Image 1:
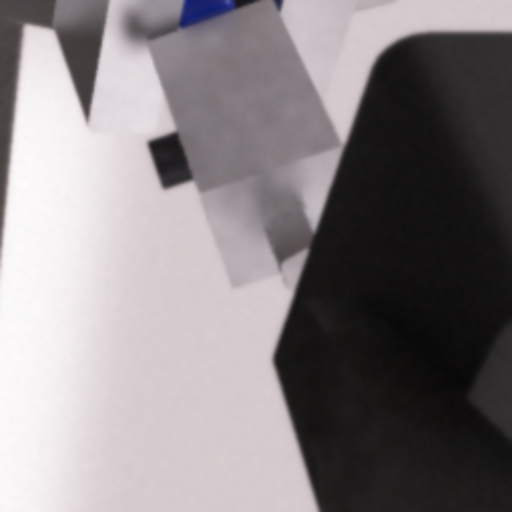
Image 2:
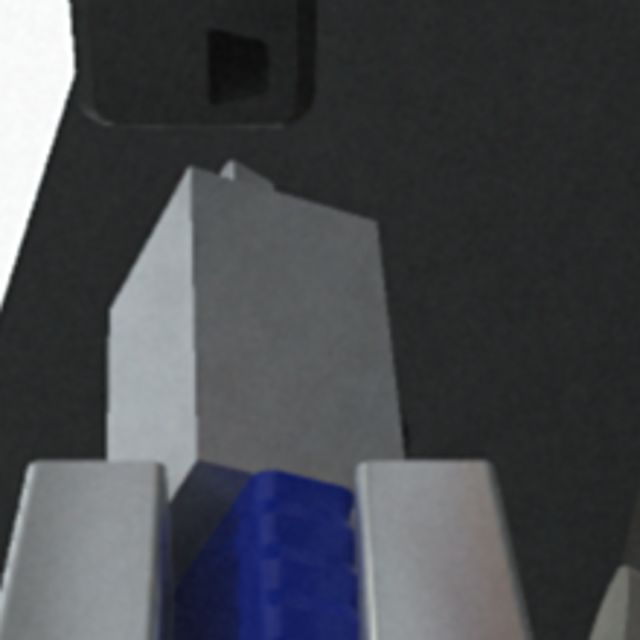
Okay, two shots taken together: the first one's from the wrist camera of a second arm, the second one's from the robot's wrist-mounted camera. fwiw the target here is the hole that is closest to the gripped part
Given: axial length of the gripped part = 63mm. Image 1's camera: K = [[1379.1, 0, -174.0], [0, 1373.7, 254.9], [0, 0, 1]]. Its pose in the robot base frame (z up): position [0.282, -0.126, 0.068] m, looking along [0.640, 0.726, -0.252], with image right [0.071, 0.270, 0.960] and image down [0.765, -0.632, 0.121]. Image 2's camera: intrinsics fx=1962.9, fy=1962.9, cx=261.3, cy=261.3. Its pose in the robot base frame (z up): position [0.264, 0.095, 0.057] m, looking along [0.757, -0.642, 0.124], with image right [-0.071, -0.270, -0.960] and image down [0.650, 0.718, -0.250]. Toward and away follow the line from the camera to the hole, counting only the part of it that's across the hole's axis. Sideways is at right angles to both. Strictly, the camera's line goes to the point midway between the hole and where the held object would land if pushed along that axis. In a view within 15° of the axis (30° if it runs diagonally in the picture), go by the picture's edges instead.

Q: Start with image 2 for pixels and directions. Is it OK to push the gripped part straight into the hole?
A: Not yet. Swing the gripped part's rear end 2 degrees to the left, pivoting on its tip. Roll it 24 degrees anticlockwise, as seen from its rear end. Shift the gripped part 4.8 mm toward the viewer. Then guide it straight in.
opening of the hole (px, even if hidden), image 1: (344, 312)
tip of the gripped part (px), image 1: (305, 271)
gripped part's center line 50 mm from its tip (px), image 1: (195, 2)
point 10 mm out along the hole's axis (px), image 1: (318, 241)
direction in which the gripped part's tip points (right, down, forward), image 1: [0.04, 0.70, -0.71]
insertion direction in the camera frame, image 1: [0.00, 0.70, -0.71]
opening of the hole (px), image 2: (238, 67)
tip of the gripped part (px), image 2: (237, 198)
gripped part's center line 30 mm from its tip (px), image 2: (251, 495)
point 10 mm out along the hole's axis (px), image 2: (237, 149)
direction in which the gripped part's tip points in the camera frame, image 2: [-0.04, -0.71, 0.71]
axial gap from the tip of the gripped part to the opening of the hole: 10.5 mm
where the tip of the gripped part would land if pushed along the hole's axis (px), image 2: (238, 112)
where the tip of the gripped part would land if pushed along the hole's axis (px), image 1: (331, 345)

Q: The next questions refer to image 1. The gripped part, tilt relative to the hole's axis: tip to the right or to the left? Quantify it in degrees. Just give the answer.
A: right, 2 degrees

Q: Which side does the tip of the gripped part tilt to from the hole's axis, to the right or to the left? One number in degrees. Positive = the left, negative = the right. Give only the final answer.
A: -2

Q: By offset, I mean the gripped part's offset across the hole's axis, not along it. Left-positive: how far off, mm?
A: 2.2 mm

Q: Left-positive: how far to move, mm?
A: -2.2 mm
